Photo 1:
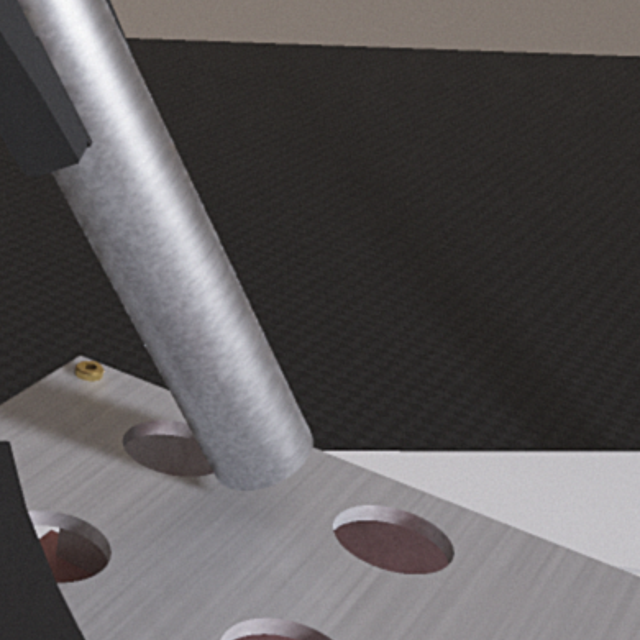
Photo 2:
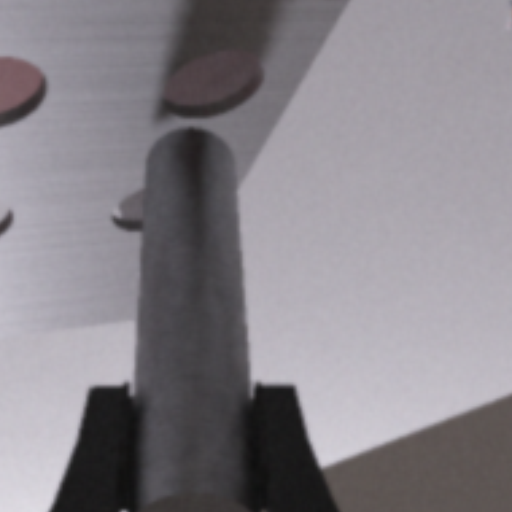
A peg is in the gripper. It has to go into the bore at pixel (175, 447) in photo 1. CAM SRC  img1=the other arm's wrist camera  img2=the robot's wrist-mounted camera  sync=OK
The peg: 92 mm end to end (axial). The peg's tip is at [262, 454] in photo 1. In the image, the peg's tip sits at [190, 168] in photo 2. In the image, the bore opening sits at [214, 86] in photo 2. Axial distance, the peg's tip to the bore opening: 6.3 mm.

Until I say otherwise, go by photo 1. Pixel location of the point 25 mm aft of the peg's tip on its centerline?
[206, 343]
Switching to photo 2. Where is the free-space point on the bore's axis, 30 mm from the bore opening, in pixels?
[263, 230]
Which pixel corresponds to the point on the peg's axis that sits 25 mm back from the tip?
[191, 241]
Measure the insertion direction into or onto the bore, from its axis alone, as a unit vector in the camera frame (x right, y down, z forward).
[-0.28, -0.91, 0.29]
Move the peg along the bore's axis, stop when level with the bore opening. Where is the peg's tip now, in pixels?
[181, 141]
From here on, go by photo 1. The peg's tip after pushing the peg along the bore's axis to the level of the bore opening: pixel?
[255, 485]
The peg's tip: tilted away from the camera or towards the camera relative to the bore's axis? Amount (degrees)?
13.3° away
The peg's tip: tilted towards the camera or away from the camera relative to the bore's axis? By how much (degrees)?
13.3° away
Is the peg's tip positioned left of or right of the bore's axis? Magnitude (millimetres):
14.8 mm right
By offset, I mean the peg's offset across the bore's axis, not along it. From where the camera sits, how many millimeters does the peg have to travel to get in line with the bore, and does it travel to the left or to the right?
14.8 mm, to the left
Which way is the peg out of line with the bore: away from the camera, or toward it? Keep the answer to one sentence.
It is out of line toward the camera.
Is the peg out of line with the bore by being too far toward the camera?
Yes
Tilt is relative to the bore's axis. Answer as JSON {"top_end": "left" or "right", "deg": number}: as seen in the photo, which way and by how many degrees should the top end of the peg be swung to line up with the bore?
{"top_end": "right", "deg": 30.5}
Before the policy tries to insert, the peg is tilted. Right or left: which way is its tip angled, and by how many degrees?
Right, 30.5 degrees
